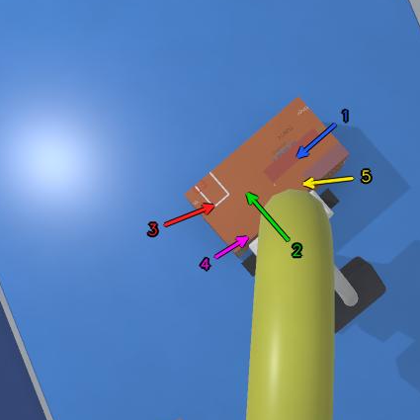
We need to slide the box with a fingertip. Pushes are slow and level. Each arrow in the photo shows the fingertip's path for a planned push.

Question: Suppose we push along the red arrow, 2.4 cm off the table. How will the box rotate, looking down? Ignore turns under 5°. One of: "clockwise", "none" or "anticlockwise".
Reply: none
